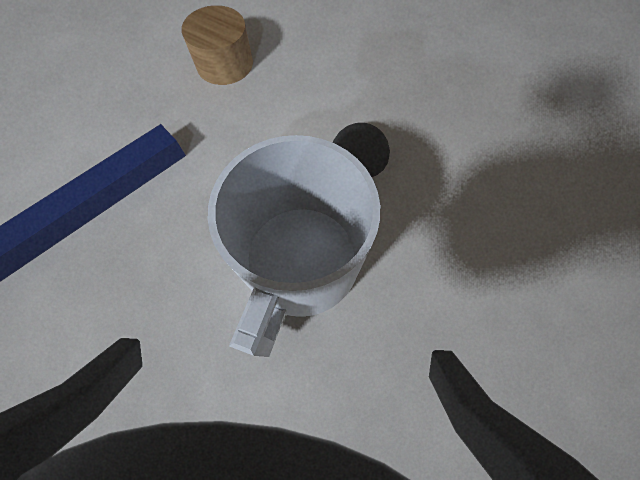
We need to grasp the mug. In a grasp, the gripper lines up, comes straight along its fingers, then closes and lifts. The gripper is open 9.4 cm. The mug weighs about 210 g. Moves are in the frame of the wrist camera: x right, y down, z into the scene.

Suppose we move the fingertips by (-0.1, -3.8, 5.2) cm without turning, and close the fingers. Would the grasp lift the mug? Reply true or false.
true

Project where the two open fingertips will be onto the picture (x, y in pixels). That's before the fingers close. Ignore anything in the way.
(198, 237) and (391, 245)

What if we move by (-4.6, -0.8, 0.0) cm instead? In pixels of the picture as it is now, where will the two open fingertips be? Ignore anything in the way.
(0, 329) and (289, 340)

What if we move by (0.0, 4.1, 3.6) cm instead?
(187, 417) and (401, 426)

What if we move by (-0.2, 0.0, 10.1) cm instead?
(226, 297) and (373, 303)
